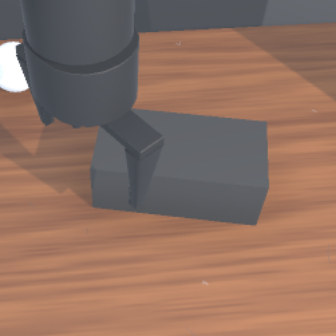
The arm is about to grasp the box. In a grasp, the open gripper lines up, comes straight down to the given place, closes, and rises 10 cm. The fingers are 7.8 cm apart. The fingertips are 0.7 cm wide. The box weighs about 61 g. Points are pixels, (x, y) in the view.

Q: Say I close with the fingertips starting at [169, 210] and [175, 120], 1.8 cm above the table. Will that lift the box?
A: Yes
